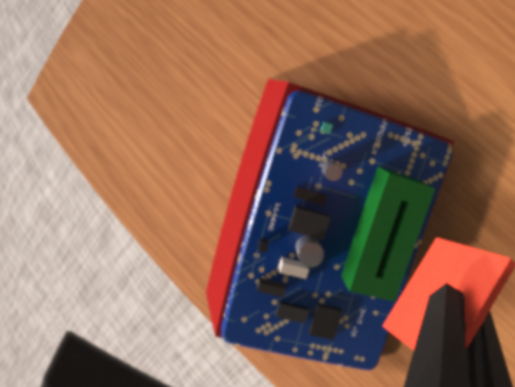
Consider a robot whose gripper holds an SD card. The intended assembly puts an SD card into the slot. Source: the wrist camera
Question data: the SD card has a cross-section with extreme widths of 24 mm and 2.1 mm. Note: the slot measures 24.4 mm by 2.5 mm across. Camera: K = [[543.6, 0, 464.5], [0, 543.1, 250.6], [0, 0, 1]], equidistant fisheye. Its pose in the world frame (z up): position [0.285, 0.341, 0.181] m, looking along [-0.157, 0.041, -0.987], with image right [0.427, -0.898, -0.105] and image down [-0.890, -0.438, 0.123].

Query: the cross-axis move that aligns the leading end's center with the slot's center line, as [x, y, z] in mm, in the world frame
[2.0, -3.8, -2.4]
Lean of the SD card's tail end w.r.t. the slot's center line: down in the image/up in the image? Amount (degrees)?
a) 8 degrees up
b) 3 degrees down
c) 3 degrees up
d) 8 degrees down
a
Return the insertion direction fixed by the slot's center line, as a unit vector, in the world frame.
[-0.05, 0.51, -0.86]
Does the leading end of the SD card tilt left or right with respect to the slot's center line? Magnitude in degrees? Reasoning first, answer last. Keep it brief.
Leading end at (412, 283)
30 mm back along its center line: (475, 314)
If it were straight, that would be at (461, 339)
The difference has a component of 14.4 px right
At about 5.09 px/mm, that's 14.4 / 5.09 = 2.8 mm
Its tail end leans asin(2.8 / 30) = 5° that way, so its leading end points left
Answer: 5 degrees left
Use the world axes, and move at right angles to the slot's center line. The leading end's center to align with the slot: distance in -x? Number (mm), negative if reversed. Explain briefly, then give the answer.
Move right ≈ 4.9 mm, along [0.44, -0.76, -0.47]
Move down in the image ≈ 0.2 mm, along [-0.89, -0.40, -0.19]
x: 4.9 × 0.44 + 0.2 × -0.89 = 2.0 mm
Answer: -2.0
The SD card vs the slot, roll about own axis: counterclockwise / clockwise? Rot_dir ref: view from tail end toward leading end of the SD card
Clockwise
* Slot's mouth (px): (392, 239)
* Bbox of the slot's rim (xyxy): [375, 199, 409, 278]
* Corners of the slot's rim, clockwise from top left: (401, 199), (409, 202), (382, 278), (375, 276)
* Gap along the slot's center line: 36.3 mm
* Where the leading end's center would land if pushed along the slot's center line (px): (375, 241)
